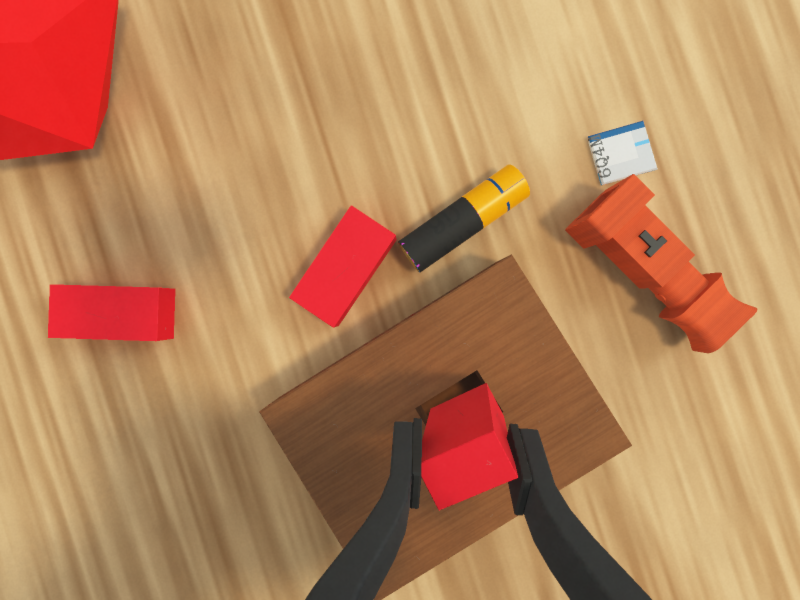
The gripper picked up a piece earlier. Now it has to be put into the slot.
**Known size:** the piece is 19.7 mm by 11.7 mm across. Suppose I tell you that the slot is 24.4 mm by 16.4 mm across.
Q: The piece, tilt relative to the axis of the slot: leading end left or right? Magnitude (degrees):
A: right, 8°
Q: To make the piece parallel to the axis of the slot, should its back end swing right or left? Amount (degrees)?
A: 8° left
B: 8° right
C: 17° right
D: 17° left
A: B
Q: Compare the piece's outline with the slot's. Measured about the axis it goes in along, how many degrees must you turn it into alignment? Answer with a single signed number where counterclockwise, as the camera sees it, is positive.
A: +5 degrees
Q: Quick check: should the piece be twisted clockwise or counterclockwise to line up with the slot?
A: counterclockwise
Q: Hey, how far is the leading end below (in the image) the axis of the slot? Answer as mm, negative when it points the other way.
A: -1.1
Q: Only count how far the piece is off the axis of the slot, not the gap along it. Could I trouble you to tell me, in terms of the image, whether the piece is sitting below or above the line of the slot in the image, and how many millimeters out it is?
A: Above, 1.1 mm
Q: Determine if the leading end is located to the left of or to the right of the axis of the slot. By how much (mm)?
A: right, 1.6 mm
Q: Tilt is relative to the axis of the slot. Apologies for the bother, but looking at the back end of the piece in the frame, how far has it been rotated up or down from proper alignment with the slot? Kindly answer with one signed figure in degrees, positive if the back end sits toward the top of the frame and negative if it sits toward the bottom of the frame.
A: -5°
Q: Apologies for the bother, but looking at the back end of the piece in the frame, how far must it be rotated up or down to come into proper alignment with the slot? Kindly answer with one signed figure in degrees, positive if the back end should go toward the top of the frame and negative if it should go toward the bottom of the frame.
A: +5°
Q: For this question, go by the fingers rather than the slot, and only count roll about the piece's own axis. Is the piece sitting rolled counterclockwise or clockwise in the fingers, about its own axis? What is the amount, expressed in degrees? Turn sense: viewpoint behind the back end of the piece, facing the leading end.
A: counterclockwise, 31°
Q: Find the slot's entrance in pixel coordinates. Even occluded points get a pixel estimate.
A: (459, 410)
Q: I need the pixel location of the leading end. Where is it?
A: (466, 412)
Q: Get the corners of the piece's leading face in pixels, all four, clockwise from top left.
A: (430, 408), (486, 382), (503, 415), (447, 441)
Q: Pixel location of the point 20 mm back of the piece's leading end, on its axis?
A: (466, 436)
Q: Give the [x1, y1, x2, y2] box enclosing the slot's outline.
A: [414, 369, 503, 450]
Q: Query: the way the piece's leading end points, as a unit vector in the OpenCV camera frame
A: [0.16, -0.07, 0.99]
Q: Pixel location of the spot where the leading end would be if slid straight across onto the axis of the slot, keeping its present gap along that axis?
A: (461, 415)
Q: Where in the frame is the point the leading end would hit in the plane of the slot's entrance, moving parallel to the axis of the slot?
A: (463, 406)
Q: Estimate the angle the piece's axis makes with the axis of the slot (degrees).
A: 9°
